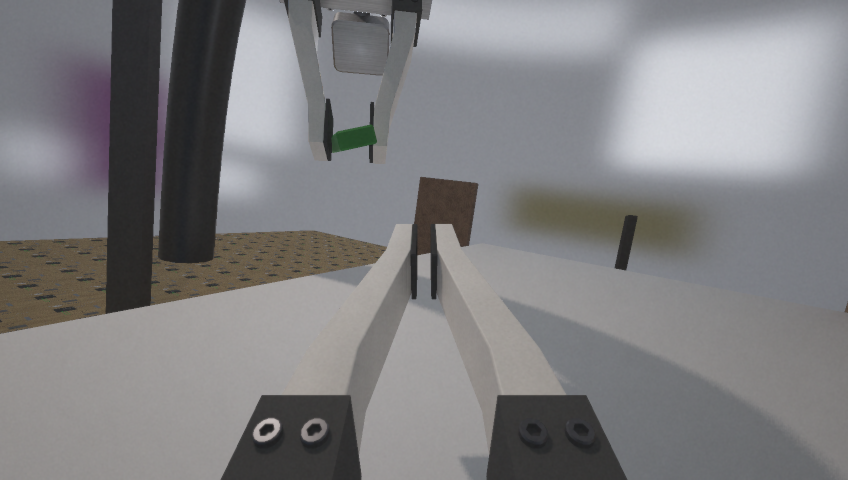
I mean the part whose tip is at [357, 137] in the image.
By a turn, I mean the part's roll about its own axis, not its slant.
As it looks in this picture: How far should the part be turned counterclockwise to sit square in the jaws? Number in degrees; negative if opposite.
-15.7
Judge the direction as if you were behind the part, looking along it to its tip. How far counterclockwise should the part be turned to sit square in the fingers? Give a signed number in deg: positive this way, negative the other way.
15.7
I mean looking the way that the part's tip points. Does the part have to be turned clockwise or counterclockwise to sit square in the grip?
counterclockwise
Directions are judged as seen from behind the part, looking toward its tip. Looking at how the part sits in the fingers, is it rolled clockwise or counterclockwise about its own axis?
clockwise
